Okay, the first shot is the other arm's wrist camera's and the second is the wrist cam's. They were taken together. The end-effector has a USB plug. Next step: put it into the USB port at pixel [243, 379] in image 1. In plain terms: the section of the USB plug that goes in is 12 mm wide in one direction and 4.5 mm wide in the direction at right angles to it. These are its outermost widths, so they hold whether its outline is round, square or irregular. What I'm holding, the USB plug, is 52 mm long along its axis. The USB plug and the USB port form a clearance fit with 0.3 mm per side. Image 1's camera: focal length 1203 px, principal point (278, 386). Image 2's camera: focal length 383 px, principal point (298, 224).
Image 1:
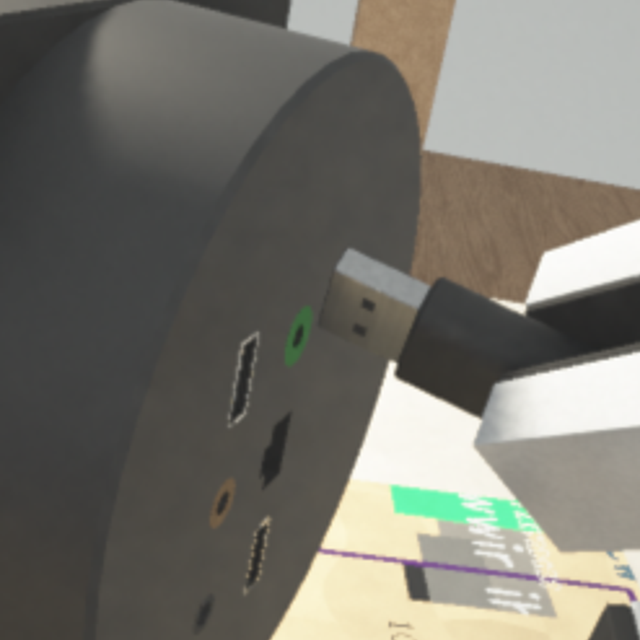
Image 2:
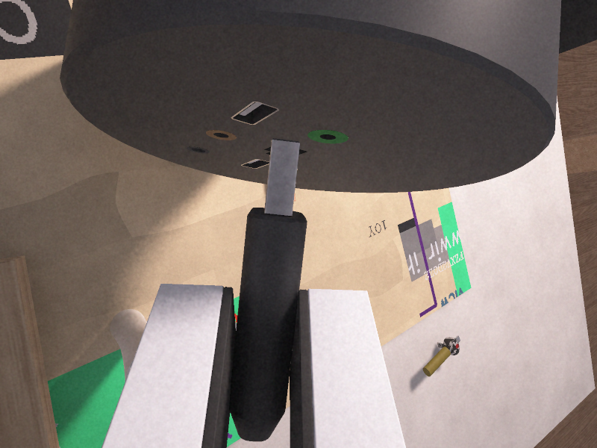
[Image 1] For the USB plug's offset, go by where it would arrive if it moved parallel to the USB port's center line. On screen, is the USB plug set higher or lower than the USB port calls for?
higher
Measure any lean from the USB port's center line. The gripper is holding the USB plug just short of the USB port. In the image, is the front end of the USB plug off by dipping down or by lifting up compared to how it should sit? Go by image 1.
up
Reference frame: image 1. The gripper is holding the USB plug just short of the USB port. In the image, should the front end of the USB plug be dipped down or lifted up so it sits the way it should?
down
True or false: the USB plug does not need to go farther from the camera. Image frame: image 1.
False
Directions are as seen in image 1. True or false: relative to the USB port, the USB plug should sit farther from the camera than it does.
True
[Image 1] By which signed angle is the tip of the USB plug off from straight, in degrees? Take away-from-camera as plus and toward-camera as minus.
-10°
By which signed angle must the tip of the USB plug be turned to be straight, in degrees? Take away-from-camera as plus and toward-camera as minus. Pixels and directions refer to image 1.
+10°
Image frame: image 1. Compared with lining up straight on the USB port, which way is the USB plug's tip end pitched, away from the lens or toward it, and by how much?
Toward the lens, 10°
